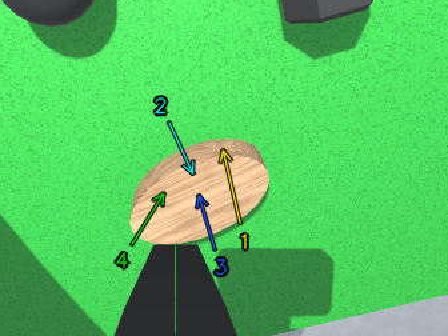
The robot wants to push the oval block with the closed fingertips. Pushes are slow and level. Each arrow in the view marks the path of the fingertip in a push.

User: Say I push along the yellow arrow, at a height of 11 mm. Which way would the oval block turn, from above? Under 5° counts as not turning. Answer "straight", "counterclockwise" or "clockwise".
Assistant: counterclockwise
